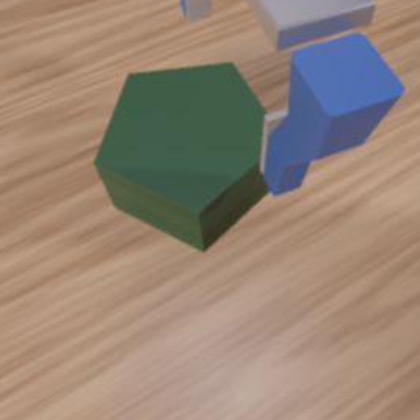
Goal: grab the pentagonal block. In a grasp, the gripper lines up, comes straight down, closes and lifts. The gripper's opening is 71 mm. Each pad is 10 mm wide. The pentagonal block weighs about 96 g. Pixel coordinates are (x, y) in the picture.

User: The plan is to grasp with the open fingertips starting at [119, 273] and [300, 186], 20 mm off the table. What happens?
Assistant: A finger catches its edge, and pushes it aside.
